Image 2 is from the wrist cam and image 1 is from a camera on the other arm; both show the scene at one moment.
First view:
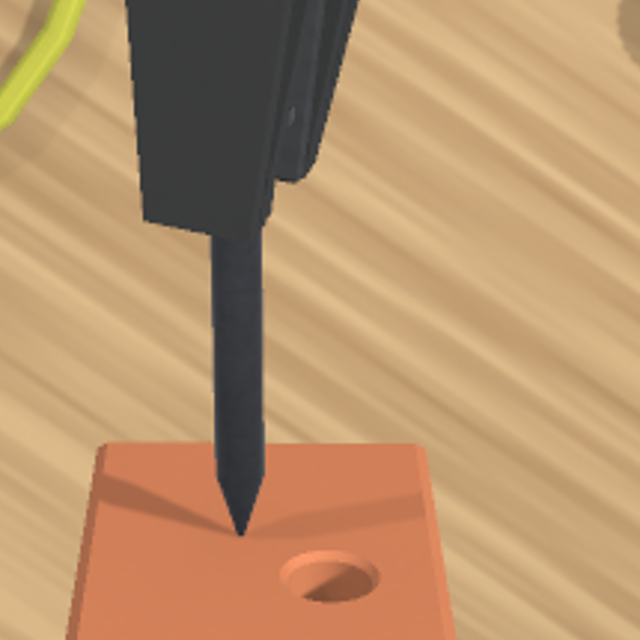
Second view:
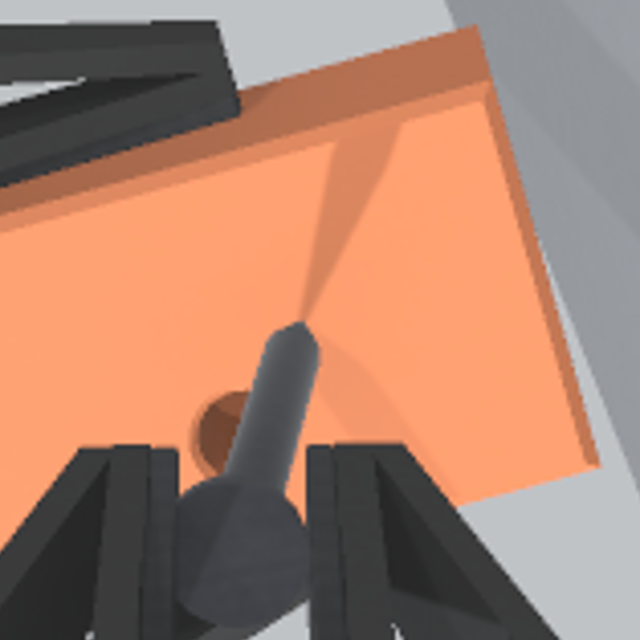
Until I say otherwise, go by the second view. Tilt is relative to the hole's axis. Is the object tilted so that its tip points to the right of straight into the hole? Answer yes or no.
yes
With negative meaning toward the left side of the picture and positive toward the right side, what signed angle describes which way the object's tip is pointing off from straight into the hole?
+6°
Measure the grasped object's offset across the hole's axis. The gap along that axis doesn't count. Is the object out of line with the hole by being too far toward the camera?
Yes
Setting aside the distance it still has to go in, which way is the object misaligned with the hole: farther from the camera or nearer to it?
Nearer
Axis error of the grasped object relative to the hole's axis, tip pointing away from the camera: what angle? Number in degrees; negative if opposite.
-1
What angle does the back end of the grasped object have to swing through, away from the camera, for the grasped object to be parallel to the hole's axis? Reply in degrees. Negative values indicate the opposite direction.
-1
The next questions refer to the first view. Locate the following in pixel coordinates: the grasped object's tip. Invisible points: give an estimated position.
(241, 534)
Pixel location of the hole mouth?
(329, 575)
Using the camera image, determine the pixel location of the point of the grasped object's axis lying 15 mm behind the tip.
(238, 353)
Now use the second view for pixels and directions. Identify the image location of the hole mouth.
(244, 439)
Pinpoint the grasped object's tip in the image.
(301, 324)
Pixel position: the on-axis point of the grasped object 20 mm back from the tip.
(264, 449)
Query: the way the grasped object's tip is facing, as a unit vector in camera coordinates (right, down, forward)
[0.11, -0.11, 0.99]
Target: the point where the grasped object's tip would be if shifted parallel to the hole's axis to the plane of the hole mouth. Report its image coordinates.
(301, 323)
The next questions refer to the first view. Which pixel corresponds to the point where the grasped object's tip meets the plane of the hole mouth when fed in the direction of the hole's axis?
(241, 536)
